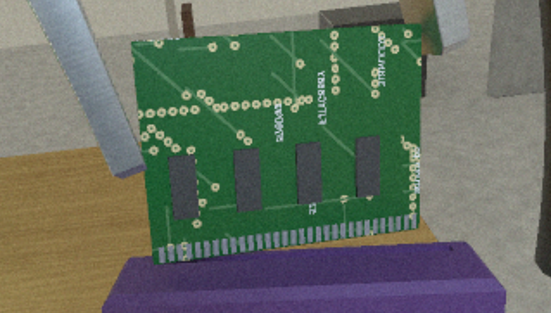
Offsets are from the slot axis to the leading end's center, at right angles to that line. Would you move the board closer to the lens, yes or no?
Yes
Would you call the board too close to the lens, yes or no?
No
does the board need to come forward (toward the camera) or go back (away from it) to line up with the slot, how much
forward, 3 mm
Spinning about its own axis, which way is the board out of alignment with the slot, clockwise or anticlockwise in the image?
It's out anticlockwise.
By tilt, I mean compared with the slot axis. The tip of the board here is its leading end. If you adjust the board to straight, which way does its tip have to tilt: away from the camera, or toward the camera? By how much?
Away from the camera, 3.2 degrees
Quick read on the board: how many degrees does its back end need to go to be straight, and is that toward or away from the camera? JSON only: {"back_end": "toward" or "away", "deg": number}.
{"back_end": "toward", "deg": 3.2}
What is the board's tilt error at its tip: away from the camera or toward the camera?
The tip is off by 3.2° toward the camera.
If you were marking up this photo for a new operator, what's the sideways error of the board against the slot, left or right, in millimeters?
Left, 3 mm
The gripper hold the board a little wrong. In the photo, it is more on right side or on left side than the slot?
Left side
